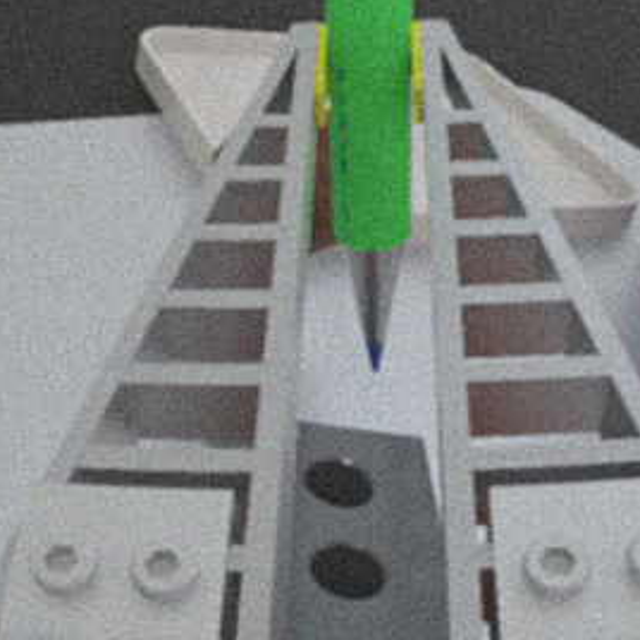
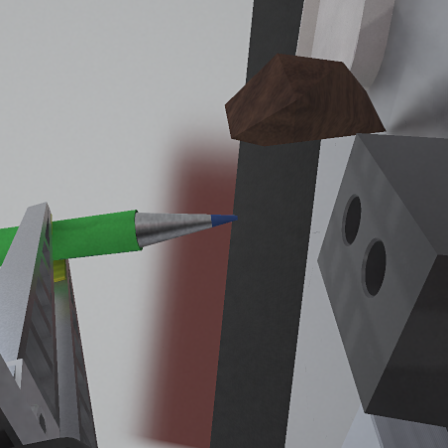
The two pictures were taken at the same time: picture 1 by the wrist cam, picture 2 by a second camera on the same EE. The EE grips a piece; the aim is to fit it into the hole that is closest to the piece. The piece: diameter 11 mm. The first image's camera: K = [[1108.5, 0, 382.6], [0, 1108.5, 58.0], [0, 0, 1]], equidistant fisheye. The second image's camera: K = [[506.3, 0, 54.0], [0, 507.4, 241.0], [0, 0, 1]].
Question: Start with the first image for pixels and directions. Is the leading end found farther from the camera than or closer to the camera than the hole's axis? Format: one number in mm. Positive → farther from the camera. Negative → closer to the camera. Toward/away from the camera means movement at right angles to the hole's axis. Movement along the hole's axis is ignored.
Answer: -3.1
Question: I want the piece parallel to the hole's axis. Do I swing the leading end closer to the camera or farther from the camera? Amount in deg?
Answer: Closer, 5°
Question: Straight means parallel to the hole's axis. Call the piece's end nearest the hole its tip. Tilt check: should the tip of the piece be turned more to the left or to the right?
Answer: left
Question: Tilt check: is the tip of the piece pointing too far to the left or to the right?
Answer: right
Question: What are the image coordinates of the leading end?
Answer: (375, 370)
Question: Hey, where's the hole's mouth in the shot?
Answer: (339, 481)
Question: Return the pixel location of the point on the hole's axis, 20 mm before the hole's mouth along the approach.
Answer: (368, 389)
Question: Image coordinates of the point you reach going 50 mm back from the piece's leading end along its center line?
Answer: (370, 63)
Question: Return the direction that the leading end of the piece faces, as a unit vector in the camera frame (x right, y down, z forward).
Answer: [0.01, 0.93, 0.38]
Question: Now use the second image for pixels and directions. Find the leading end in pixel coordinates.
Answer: (237, 217)
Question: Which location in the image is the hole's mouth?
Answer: (350, 220)
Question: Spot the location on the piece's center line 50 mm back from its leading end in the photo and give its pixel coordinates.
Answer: (50, 241)
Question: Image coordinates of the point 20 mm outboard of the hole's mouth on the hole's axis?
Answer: (263, 211)
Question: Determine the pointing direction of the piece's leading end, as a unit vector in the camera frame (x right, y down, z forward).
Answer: [0.93, -0.12, -0.34]
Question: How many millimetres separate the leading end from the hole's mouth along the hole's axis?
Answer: 26.2 mm
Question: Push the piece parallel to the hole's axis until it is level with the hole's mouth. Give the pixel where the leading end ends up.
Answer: (352, 228)
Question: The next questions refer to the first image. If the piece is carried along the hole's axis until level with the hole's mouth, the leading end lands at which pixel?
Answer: (336, 493)
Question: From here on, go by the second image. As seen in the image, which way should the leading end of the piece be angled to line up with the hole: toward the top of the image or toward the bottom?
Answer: bottom
